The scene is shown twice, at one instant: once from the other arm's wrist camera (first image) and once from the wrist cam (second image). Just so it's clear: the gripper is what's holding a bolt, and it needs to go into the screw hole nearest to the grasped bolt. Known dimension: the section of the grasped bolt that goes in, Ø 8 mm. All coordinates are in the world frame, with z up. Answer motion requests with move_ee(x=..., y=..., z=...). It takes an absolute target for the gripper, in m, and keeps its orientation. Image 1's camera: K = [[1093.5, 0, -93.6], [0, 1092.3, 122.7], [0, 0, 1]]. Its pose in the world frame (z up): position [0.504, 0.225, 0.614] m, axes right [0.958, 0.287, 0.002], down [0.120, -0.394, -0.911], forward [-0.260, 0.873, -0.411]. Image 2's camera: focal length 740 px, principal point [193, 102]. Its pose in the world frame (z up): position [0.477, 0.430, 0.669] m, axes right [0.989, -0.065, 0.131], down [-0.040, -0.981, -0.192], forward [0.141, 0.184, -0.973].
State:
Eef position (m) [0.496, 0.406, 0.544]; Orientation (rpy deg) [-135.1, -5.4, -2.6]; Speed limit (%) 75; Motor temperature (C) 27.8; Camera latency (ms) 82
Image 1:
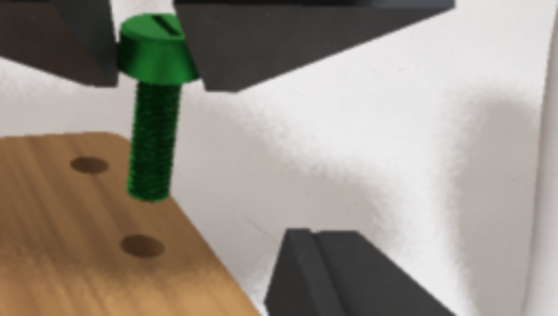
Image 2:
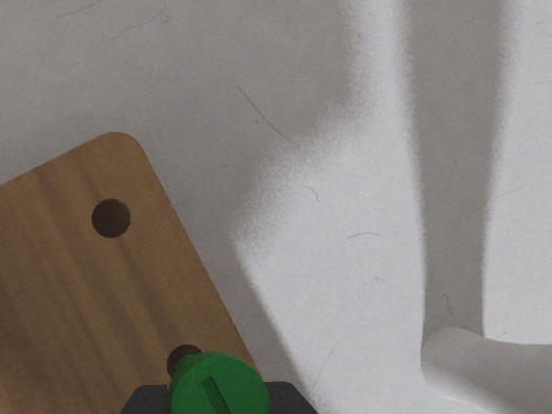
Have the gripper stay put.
move_ee(x=0.496, y=0.406, z=0.544)

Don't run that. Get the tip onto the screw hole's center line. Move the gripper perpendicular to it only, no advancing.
move_ee(x=0.496, y=0.406, z=0.544)
